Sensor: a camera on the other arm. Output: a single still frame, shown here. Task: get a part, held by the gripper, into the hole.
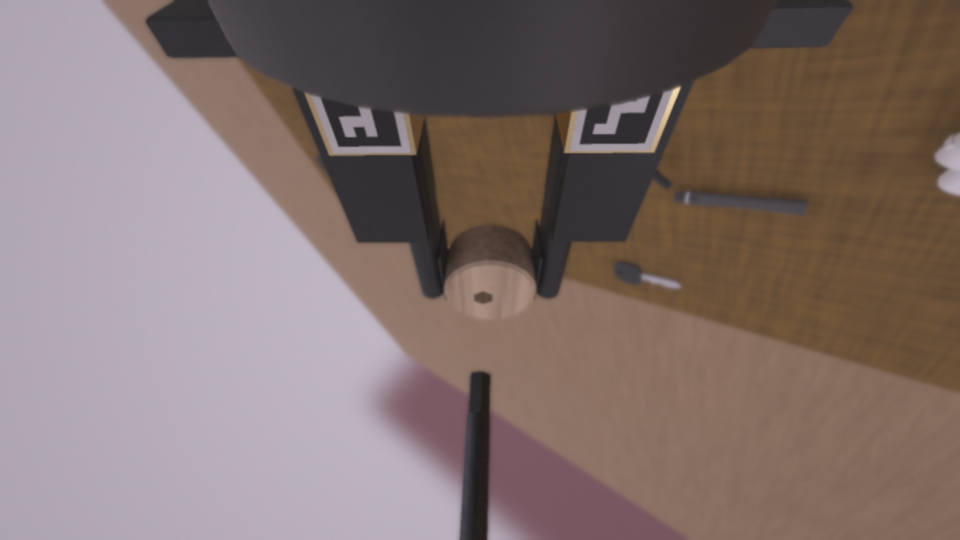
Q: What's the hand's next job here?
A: Swing the part's back end 6.2° to the near side, pivoting on its tip. Twist it 10.9° counterclockwise, as seen from its back end. Shift the part 1.2 mm to the far side. Then guide it straight in.
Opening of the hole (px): [483, 297]
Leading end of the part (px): [480, 374]
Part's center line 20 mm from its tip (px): [476, 462]
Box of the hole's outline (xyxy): [473, 291, 492, 304]
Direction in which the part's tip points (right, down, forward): [0.04, -0.80, 0.59]
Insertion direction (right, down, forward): [0.02, -0.74, 0.68]
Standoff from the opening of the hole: 25.5 mm
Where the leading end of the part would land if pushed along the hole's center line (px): [481, 295]
